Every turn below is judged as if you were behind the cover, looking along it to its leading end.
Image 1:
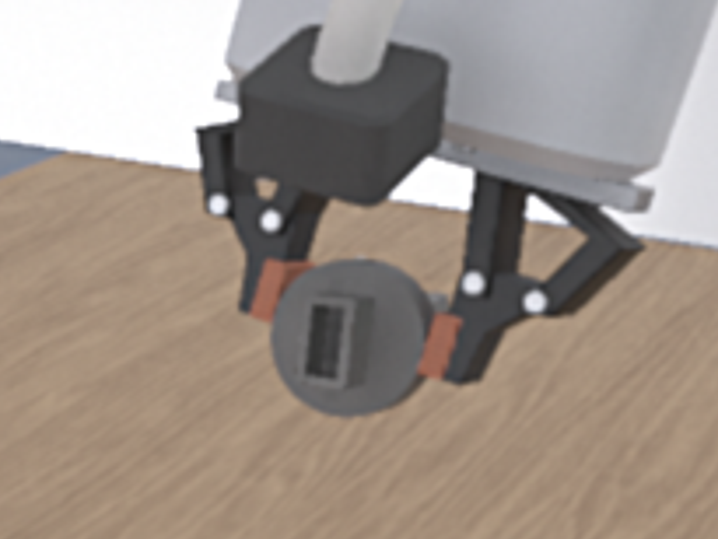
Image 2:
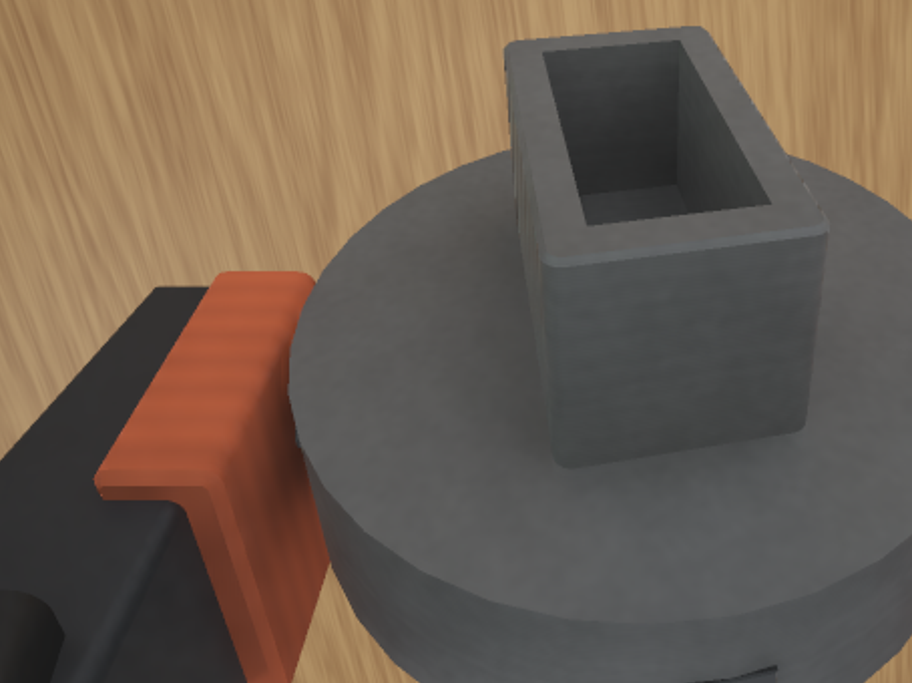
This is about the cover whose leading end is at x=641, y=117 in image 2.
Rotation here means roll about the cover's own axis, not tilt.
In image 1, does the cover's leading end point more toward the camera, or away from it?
toward

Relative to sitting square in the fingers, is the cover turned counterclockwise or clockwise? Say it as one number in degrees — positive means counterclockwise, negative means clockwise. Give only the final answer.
-11

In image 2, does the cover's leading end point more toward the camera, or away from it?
toward

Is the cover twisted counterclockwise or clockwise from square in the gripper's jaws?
clockwise
